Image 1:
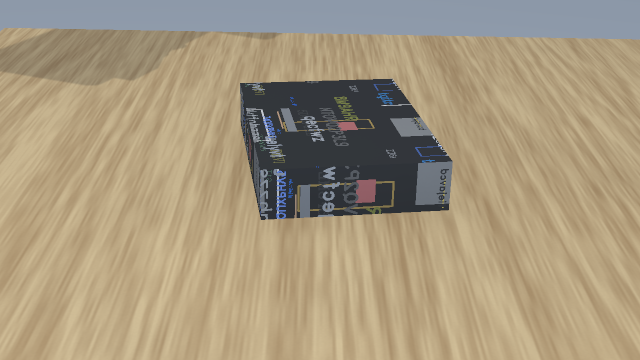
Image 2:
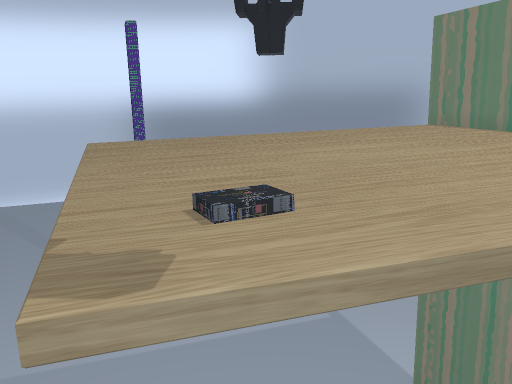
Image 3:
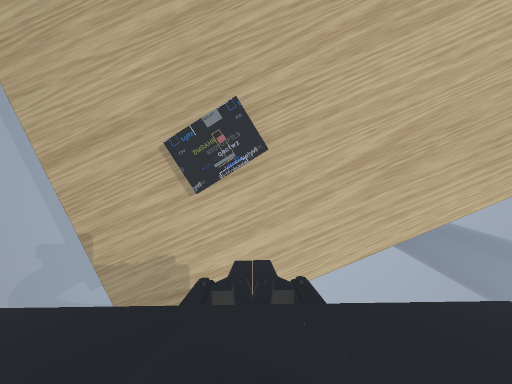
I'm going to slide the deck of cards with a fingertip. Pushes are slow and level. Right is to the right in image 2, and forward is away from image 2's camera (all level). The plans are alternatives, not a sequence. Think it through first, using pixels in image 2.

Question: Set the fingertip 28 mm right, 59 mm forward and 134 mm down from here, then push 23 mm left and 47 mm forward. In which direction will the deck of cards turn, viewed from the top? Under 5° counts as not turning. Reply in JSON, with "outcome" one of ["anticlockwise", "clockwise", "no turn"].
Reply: Center of mass: (242, 202)
Path: (301, 205) to (274, 194)
Looking along the push, its line passes 39 mm right of the center of mass.
Pushing on the right turns it counterclockwise.
Answer: {"outcome": "anticlockwise"}

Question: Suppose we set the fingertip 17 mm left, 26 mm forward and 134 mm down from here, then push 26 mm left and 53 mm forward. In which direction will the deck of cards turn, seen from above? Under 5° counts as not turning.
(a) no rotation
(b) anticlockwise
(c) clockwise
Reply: Center of mass: (242, 202)
Path: (253, 215) to (227, 202)
Looking along the push, its line passes 16 mm left of the center of mass.
Pushing on the left turns it clockwise.
Answer: c

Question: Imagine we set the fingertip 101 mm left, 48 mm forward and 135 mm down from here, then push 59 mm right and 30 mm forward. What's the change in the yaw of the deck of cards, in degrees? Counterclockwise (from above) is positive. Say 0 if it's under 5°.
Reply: Center of mass: (242, 202)
Path: (162, 212) to (228, 203)
Looking along the push, its line passes 1 mm right of the center of mass.
That leaves almost no lever to turn it.
Answer: 0

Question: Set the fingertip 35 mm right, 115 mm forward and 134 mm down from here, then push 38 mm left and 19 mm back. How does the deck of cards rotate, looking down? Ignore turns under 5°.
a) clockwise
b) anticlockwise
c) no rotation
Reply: Center of mass: (242, 202)
Path: (302, 192) to (266, 197)
Looking along the push, its line passes 1 mm left of the center of mass.
That leaves almost no lever to turn it.
Answer: c

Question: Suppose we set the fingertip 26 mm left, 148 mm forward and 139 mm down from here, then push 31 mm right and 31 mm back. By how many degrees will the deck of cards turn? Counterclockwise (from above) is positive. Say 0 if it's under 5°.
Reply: Center of mass: (242, 202)
Path: (245, 191) to (274, 196)
Looking along the push, its line passes 46 mm left of the center of mass.
Pushing on the left turns it clockwise.
Answer: -28
